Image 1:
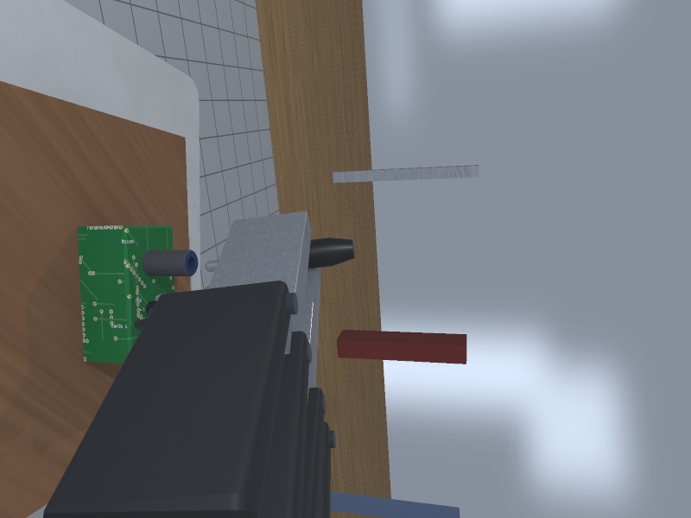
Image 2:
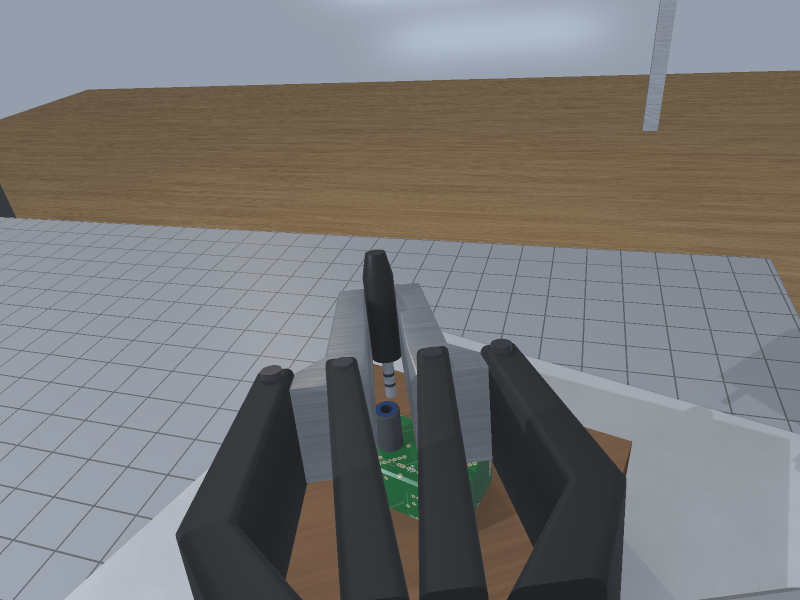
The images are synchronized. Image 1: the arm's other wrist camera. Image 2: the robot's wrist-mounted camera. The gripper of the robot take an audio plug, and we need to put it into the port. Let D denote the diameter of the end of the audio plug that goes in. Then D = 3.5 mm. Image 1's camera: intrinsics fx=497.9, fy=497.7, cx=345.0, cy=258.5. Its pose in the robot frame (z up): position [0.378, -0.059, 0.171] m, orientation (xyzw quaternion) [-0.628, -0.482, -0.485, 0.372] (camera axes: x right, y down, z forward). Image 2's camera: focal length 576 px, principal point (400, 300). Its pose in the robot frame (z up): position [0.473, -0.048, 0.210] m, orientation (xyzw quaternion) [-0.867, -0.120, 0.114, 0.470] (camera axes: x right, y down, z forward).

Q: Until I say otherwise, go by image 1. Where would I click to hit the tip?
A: (207, 266)
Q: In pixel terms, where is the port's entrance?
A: (191, 263)
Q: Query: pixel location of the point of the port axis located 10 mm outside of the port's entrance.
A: (220, 263)
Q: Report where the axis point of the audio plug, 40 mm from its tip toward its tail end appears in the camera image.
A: (330, 251)
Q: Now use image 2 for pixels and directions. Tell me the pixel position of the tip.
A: (391, 396)
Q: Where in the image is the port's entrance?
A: (386, 409)
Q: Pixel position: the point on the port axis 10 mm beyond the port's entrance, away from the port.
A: (383, 385)
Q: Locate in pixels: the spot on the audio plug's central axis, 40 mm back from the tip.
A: (377, 276)
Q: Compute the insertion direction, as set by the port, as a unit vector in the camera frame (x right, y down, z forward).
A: [0.09, 0.84, 0.53]
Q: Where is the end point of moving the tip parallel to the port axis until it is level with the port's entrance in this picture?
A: (392, 406)
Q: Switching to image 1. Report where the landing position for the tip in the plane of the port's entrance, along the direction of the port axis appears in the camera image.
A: (194, 266)
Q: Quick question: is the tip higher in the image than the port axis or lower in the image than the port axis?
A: Lower
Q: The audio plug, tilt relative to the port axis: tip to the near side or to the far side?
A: Near side
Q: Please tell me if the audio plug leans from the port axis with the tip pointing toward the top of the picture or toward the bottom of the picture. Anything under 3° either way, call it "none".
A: Down
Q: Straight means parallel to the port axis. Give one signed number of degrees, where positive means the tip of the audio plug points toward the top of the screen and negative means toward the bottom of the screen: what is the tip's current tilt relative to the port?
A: -7
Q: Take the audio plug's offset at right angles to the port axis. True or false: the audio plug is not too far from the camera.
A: False
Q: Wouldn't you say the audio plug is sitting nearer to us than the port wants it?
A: No
